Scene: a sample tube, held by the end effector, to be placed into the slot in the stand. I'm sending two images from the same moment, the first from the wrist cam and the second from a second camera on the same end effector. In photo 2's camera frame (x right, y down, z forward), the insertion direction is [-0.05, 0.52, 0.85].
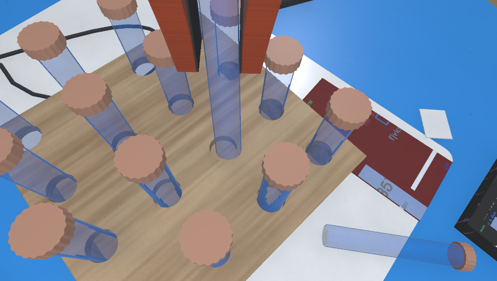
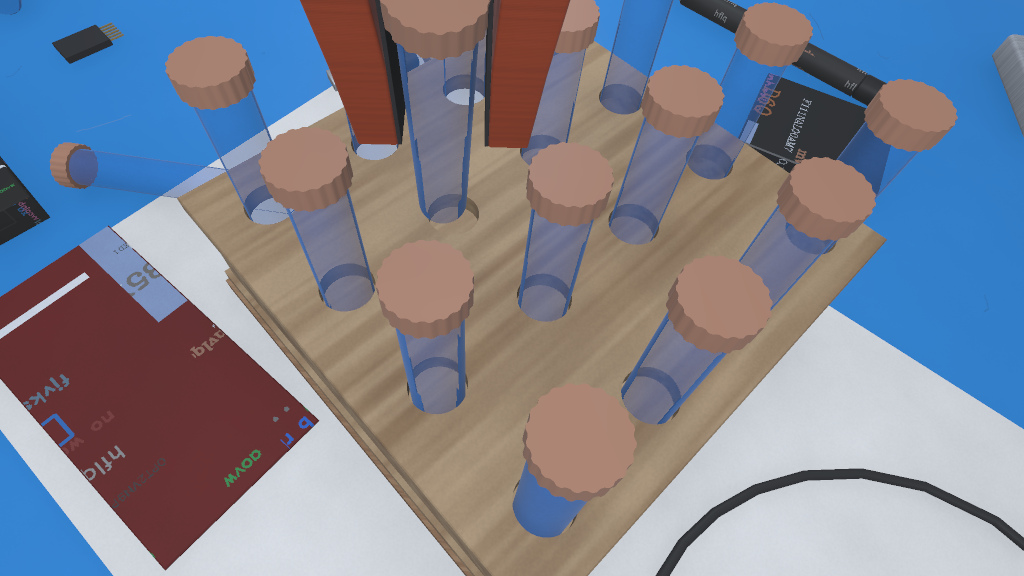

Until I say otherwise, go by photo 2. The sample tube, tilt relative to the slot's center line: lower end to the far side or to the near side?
Far side
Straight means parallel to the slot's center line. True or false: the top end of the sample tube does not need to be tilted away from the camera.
False
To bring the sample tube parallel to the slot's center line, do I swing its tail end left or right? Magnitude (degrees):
Left, 1 degree
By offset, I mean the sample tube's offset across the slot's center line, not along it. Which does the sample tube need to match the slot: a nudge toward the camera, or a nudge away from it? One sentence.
It needs a nudge toward the camera.
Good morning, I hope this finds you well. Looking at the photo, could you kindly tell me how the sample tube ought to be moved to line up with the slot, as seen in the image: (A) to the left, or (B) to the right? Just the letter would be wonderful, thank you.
B
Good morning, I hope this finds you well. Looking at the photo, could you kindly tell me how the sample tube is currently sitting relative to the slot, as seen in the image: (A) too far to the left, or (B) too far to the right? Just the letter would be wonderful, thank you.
A
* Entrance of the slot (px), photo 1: (223, 147)
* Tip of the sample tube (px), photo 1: (228, 150)
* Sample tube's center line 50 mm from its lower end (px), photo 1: (224, 83)
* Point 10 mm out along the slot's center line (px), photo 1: (222, 141)
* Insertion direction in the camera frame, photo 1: [-0.04, 0.43, 0.90]
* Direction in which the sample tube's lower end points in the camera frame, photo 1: [0.00, 0.69, 0.73]
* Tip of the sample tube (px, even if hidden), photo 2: (442, 202)
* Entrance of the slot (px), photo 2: (453, 213)
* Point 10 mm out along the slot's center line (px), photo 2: (452, 194)
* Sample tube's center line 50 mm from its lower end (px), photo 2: (440, 129)
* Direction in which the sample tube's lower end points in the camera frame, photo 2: [-0.09, 0.23, 0.97]
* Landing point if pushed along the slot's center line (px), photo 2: (443, 206)
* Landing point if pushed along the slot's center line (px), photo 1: (228, 152)
